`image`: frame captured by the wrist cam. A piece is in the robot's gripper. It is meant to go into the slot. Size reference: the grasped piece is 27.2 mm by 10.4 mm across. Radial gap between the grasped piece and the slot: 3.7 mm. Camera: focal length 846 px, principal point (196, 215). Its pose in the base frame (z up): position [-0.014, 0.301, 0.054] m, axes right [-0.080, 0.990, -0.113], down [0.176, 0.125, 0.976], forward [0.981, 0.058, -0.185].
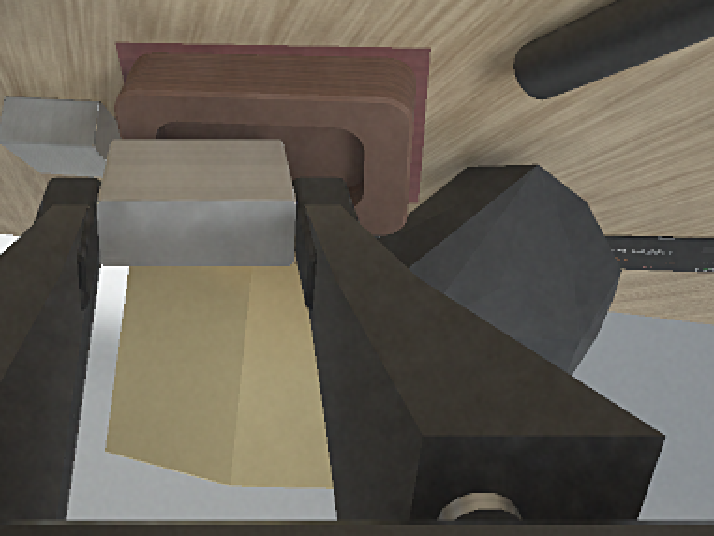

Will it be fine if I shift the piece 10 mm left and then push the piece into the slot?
No. That move goes the wrong way. Tilt the piece's back end 8.7° left and 19.2° away from the camera, pivoting on its leading end. Turn it 5.2° counterclockwise, as seen from its back end. Move the piece 10 mm right. Then push it straight in.

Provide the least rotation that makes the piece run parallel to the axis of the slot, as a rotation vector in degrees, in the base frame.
[7, 18, 8]

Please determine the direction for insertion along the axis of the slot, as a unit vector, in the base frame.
[0.54, 0.17, -0.82]

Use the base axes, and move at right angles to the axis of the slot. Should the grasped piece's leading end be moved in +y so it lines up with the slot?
yes

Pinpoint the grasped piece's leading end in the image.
(196, 169)

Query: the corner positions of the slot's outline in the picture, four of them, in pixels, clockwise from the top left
(151, 120), (364, 128), (363, 212), (166, 200)

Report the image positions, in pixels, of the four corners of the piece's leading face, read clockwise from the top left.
(109, 139), (283, 139), (280, 198), (112, 198)

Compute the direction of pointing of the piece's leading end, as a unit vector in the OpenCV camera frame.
[0.00, -0.47, 0.88]

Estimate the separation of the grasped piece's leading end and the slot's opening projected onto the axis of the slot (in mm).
7 mm

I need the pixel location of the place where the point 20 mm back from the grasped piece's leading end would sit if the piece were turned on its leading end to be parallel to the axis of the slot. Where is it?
(166, 260)

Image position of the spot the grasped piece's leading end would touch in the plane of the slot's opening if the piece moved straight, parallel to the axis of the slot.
(206, 141)

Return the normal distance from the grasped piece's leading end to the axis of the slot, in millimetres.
10 mm
